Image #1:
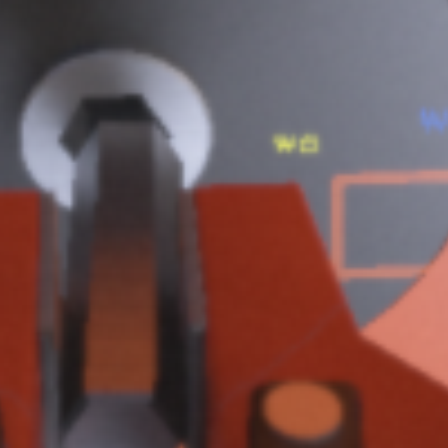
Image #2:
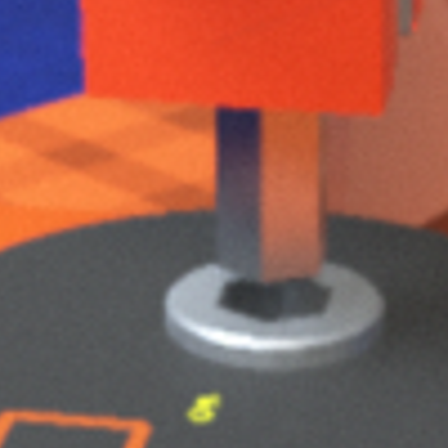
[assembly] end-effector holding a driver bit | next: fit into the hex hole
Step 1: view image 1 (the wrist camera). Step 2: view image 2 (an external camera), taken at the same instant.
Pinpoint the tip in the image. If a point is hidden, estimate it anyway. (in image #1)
(128, 158)
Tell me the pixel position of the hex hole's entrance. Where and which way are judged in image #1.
(114, 138)
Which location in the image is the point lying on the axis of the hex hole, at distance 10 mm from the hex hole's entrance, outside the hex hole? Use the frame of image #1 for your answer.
(117, 206)
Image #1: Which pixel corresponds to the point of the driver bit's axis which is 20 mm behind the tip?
(124, 314)
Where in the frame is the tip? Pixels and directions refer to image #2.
(273, 268)
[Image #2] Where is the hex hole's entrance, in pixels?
(274, 297)
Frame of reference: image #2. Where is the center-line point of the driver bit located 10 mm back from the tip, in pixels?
(271, 150)
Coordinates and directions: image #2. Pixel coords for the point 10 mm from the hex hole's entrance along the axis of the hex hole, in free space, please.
(275, 183)
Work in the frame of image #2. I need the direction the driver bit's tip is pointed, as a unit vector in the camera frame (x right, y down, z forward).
[0.03, 0.96, 0.29]
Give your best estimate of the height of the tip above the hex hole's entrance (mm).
3
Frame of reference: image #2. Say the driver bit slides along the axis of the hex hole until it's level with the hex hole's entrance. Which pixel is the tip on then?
(272, 302)
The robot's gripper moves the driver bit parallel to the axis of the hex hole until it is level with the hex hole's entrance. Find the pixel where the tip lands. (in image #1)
(127, 138)
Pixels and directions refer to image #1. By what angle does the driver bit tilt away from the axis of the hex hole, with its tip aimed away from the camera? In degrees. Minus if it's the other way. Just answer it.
-1
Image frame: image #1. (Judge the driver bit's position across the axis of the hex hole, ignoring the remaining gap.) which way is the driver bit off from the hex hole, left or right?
right
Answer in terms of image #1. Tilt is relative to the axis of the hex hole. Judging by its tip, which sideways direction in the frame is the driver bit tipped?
Right
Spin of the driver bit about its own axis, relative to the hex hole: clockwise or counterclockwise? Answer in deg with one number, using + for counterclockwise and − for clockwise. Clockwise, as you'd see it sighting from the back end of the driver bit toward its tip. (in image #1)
-1
